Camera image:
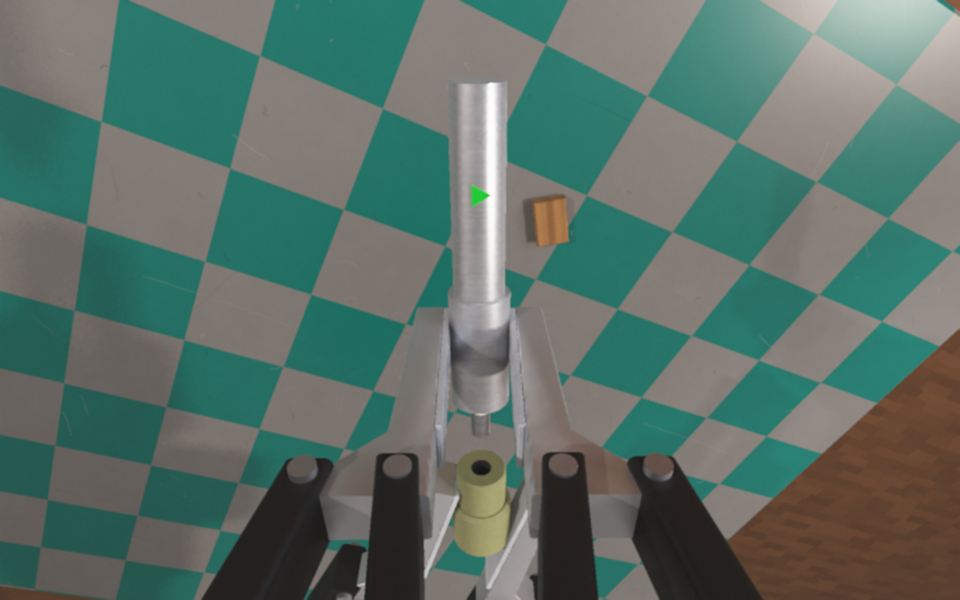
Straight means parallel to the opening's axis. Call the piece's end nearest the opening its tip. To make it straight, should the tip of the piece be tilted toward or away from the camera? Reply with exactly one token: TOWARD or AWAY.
AWAY
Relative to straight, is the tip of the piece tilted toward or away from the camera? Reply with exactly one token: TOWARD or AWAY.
TOWARD
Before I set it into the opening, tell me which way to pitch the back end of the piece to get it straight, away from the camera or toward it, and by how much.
Toward the camera by 7.1°
